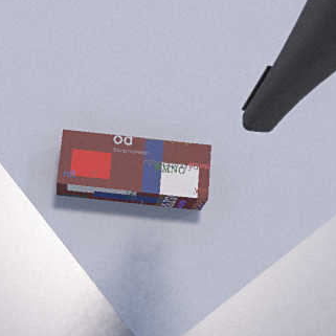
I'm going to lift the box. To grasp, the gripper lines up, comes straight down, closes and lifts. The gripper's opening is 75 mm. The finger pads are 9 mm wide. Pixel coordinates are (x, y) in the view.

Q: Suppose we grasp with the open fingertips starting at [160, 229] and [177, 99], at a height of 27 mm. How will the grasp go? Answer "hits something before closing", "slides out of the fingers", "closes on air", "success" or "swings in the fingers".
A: closes on air
